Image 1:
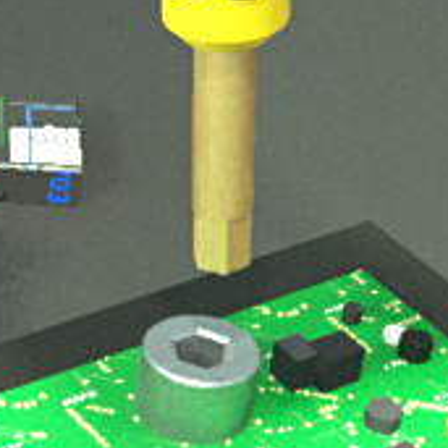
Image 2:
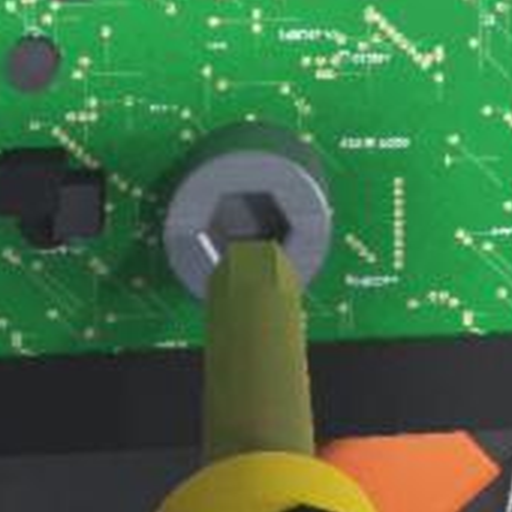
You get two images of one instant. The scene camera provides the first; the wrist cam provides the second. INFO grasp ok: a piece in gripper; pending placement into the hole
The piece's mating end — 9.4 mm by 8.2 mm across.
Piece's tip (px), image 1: x=221, y=262
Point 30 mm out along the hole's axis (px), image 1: x=227, y=194
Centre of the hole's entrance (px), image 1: x=201, y=348

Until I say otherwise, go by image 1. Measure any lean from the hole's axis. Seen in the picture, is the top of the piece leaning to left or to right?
left

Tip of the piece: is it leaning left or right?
Right.
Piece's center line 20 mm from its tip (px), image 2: x=256, y=390
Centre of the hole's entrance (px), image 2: x=247, y=233

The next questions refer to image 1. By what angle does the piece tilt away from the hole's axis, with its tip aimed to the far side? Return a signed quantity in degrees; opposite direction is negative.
-5
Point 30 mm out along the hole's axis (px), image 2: x=239, y=344
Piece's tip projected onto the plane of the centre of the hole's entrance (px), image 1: x=205, y=358
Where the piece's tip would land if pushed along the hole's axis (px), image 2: x=256, y=212

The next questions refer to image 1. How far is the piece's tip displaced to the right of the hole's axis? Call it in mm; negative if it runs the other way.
0.9
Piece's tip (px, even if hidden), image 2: x=252, y=274

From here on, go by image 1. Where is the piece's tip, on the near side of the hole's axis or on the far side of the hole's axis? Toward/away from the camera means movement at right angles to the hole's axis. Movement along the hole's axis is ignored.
Near side
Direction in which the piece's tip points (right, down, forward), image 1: [0.06, 0.84, 0.54]
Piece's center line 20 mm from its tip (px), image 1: x=223, y=148

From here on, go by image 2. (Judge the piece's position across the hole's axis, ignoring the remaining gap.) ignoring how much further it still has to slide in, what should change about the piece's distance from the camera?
make it farther
